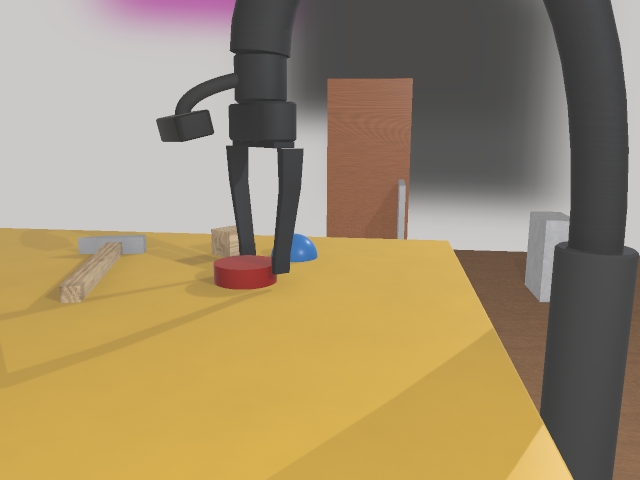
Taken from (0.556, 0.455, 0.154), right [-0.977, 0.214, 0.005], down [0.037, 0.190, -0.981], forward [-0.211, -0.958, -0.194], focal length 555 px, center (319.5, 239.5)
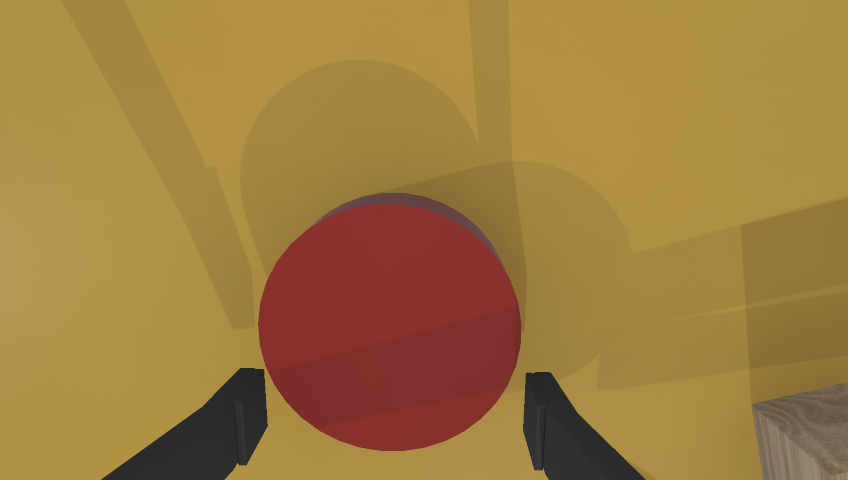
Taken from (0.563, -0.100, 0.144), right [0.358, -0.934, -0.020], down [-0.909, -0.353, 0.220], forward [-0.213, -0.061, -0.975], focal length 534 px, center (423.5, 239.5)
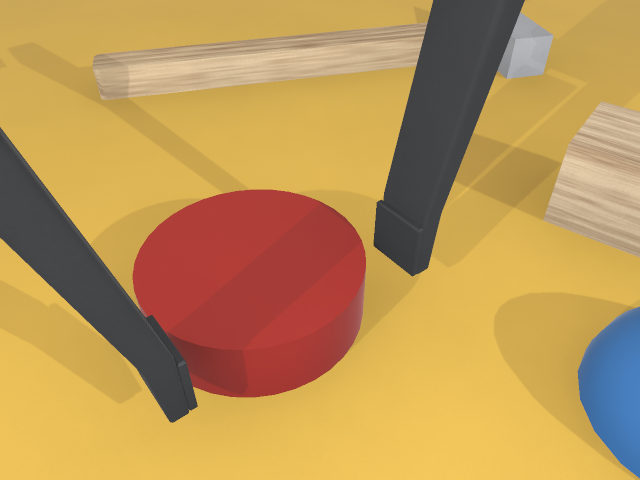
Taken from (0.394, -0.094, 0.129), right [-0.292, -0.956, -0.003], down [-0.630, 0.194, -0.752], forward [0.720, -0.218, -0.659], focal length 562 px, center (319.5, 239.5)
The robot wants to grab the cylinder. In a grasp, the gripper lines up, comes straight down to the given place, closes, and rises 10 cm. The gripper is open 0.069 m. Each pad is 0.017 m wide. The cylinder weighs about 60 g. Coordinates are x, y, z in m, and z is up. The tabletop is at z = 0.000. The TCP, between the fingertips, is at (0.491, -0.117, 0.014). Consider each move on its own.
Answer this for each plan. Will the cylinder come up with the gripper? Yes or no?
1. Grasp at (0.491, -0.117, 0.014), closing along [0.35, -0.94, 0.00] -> Yes
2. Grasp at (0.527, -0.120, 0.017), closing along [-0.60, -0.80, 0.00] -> Yes
